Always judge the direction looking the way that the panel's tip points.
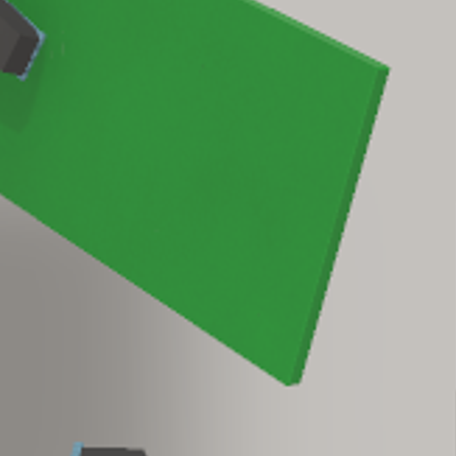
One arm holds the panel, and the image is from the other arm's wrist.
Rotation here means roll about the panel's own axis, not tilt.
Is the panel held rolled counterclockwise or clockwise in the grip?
clockwise
